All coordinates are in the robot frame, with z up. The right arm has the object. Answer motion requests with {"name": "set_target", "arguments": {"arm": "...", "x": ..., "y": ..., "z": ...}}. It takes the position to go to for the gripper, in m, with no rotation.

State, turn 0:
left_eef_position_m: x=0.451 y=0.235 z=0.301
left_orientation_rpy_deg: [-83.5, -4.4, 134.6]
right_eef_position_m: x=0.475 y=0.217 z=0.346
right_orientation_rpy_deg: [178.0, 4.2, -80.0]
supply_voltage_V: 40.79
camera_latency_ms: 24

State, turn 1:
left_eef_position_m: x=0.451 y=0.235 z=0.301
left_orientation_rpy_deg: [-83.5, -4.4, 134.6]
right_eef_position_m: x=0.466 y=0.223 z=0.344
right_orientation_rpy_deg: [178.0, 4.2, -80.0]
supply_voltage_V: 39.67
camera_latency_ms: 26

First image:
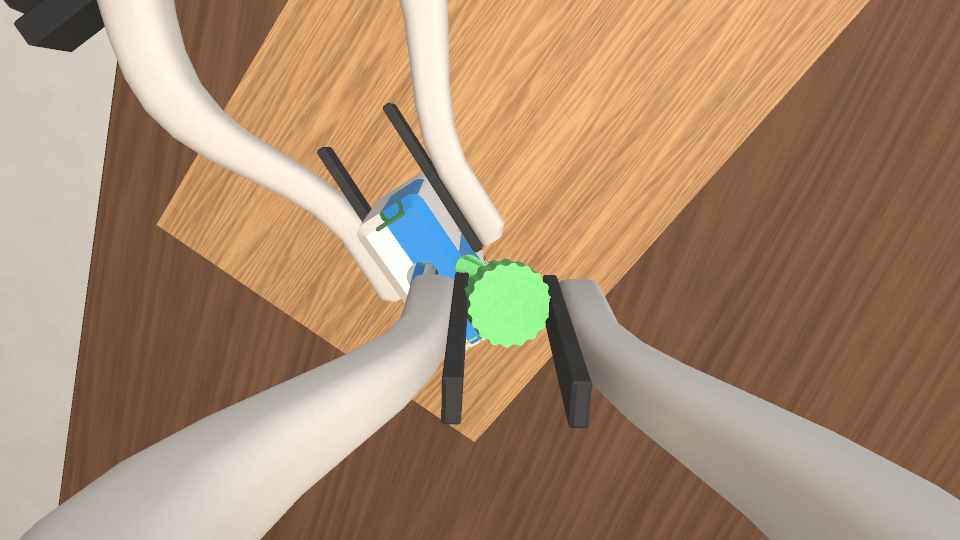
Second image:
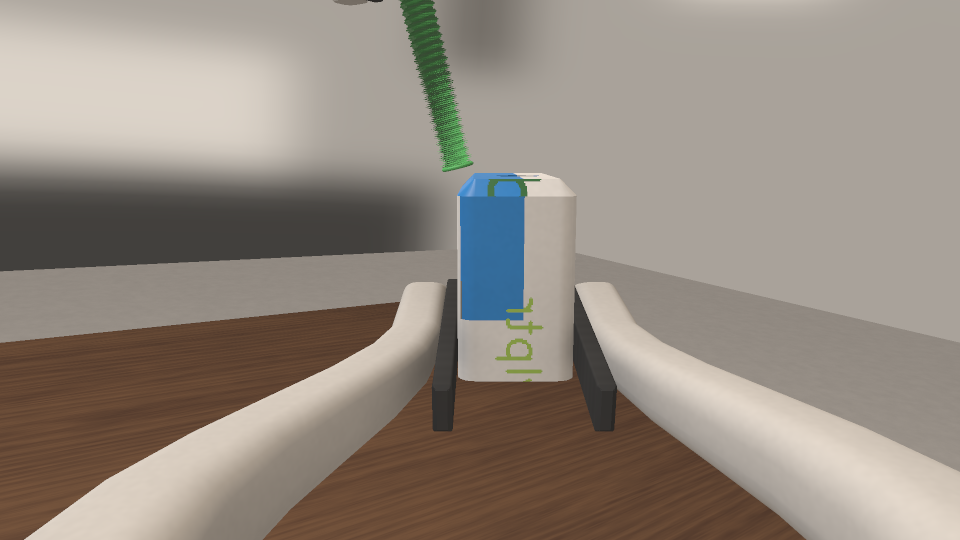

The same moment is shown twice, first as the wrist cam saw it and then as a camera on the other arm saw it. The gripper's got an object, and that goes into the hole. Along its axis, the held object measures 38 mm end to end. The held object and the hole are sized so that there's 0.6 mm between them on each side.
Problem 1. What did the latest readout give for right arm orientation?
[178.0, 4.2, -80.0]
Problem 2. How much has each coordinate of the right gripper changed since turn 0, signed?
x=-0.009 y=0.006 z=-0.002
